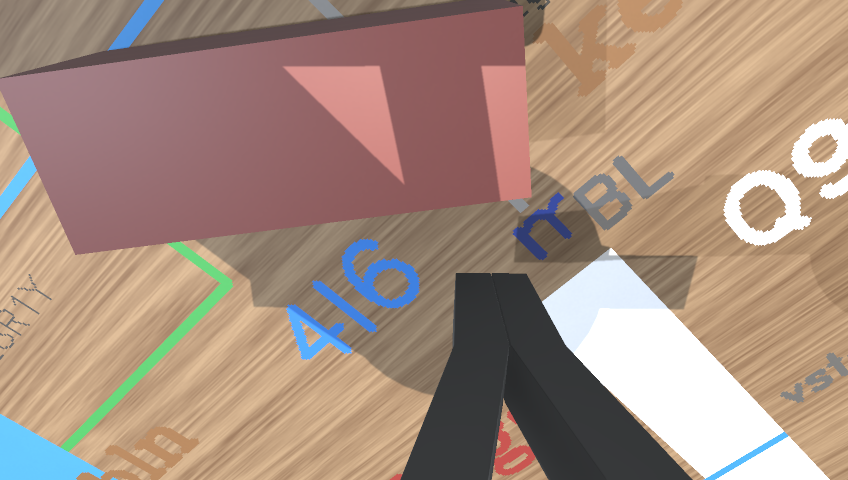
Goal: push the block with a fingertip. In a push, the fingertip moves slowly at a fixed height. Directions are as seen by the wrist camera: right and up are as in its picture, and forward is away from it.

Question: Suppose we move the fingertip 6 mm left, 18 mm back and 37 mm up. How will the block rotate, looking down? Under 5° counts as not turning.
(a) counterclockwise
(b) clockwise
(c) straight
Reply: a

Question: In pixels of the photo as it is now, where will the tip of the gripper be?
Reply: (467, 98)

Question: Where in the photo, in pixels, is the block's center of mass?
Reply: (297, 117)

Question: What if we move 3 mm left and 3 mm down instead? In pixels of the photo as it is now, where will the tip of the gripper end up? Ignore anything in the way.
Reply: (476, 314)
